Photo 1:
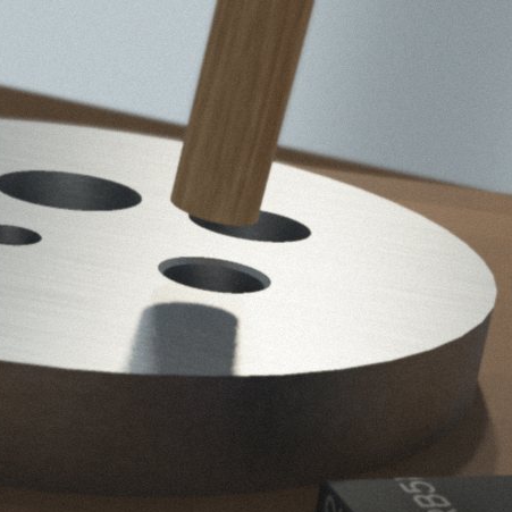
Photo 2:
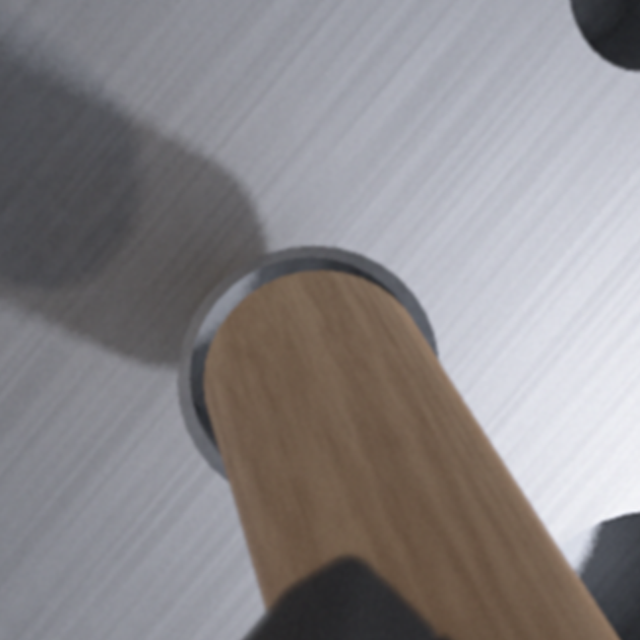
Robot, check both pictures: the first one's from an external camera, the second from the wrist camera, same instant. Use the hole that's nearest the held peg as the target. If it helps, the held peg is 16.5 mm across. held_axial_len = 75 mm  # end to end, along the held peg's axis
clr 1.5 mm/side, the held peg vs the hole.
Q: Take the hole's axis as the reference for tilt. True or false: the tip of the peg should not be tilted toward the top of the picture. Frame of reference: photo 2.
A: True
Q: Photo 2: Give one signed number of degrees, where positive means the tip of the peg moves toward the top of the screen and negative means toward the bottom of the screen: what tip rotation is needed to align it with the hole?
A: -4
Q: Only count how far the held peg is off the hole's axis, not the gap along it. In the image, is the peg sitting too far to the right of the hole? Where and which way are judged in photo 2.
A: No
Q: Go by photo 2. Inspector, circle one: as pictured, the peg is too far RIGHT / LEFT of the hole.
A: Left
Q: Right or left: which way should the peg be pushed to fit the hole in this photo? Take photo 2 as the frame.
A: It should be pushed to the right.
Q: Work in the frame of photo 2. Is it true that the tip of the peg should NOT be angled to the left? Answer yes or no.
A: no
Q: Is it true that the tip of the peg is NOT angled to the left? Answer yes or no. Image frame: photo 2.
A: yes
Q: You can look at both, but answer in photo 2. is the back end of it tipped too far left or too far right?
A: left
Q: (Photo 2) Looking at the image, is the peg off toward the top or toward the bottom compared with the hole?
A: It's off toward the top of the image.
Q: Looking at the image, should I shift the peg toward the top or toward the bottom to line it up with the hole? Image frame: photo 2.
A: Shift it toward the bottom of the image.
